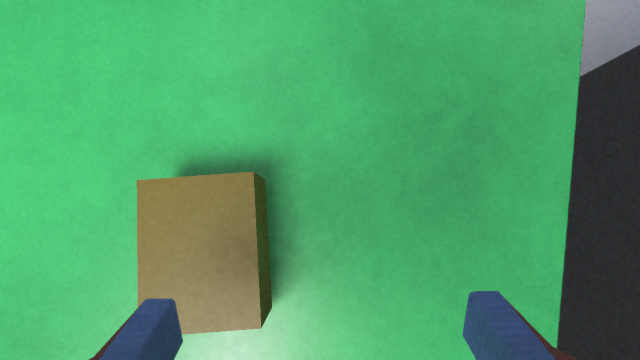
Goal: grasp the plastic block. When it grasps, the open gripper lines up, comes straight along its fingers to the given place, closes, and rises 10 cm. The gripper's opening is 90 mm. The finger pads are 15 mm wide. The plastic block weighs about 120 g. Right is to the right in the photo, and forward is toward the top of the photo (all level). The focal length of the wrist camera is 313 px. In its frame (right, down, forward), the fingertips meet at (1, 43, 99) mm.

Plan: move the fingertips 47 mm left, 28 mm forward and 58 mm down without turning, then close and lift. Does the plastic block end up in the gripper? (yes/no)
yes

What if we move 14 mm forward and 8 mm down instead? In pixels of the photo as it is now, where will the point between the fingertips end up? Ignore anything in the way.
(322, 268)

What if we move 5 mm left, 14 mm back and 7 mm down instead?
(308, 353)

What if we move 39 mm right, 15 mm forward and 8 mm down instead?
(434, 265)

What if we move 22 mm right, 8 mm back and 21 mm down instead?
(380, 321)

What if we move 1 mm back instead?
(322, 320)

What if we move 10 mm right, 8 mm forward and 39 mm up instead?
(375, 340)

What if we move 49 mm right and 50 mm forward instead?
(468, 161)
